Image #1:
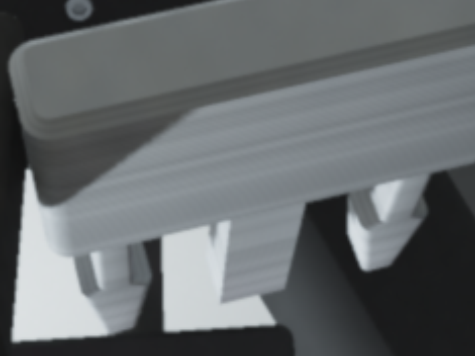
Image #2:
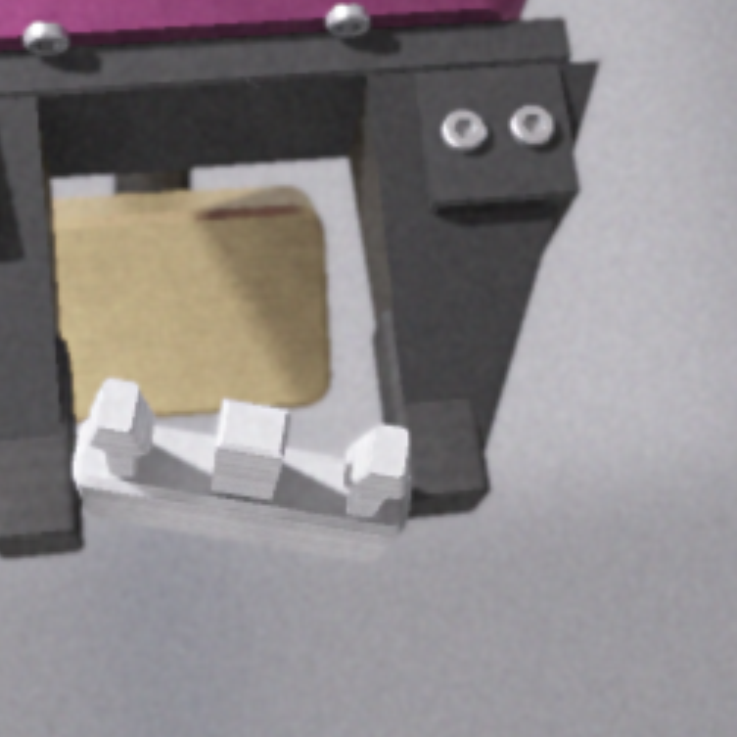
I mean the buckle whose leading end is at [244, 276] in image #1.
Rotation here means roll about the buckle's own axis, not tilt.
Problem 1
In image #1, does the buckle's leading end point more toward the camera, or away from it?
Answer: Away

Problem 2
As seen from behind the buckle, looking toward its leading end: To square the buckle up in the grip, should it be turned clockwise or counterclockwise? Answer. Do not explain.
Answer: Clockwise

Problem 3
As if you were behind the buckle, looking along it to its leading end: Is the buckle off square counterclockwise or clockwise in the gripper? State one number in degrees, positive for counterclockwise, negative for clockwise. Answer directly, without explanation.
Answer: 15
